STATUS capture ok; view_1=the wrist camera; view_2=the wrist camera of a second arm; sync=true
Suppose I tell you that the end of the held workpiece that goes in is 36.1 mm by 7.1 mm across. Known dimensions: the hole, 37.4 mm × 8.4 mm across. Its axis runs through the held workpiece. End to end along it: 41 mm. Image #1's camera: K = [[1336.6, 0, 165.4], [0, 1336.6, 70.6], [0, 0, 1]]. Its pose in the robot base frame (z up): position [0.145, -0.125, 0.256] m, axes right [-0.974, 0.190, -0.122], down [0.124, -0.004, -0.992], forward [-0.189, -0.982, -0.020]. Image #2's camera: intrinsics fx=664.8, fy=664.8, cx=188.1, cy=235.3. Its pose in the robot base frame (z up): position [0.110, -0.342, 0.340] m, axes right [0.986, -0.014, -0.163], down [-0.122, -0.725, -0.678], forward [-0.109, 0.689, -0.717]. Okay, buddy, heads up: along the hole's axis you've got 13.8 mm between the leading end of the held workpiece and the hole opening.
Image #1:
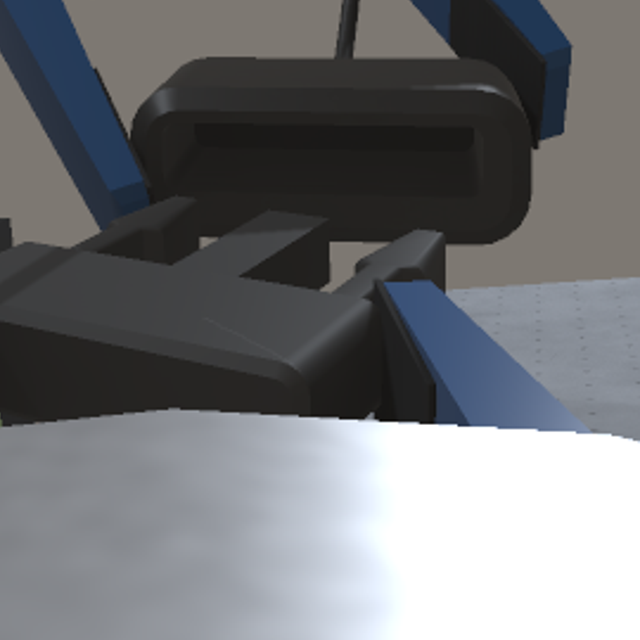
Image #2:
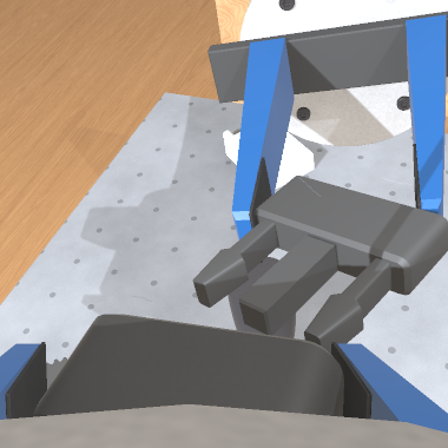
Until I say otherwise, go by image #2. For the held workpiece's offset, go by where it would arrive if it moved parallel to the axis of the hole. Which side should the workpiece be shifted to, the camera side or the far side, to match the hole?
The camera side, 5.0 mm.

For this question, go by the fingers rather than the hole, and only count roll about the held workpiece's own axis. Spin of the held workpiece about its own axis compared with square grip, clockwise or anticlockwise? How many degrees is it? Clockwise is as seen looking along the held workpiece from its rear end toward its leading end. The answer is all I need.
anticlockwise, 1°

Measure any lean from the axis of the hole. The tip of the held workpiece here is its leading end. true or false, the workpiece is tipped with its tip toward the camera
false

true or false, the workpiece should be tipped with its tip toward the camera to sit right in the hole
true

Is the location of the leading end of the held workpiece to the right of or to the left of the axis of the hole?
right

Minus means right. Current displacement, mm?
-3.7 mm

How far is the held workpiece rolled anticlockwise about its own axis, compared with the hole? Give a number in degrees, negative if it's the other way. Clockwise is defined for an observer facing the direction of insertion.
0

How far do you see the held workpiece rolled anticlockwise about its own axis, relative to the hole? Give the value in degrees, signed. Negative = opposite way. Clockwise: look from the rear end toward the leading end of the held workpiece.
0

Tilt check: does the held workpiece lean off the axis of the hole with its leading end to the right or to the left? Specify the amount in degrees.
left, 19°

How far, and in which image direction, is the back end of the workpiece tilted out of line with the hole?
19° to the right
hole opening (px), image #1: (319, 159)
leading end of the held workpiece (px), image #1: (301, 244)
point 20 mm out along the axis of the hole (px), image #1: (305, 204)
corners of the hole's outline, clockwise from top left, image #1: (161, 122), (483, 127), (482, 198), (163, 190)
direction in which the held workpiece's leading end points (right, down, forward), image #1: [0.52, -0.17, 0.84]
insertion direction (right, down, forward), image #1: [0.18, -0.17, 0.97]
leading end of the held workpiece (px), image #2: (253, 318)
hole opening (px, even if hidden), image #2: (217, 348)
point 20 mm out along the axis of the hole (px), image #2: (253, 274)
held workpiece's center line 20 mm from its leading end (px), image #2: (313, 261)
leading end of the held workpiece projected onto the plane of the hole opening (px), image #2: (229, 372)
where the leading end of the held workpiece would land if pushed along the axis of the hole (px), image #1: (311, 210)

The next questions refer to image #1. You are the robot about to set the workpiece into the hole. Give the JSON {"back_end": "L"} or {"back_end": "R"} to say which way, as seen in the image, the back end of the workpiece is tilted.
{"back_end": "L"}

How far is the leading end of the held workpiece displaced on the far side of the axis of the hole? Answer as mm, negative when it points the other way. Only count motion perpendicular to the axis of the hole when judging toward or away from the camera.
6.2

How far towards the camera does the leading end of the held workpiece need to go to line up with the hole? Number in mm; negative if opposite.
6.2
